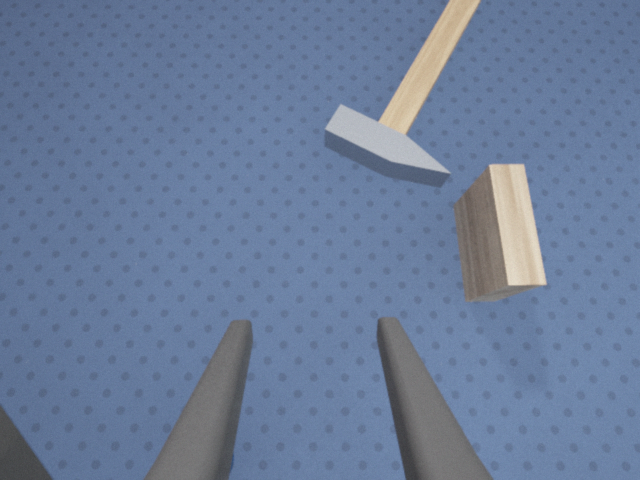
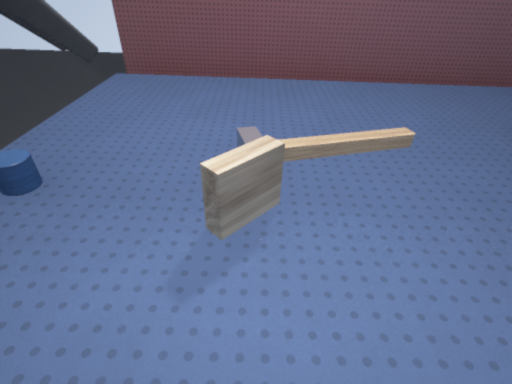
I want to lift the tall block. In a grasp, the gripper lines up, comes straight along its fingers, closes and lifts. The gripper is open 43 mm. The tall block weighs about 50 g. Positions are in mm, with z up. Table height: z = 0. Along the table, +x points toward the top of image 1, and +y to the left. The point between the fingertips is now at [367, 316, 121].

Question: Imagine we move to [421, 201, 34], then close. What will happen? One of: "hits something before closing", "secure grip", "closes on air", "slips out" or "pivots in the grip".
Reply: secure grip
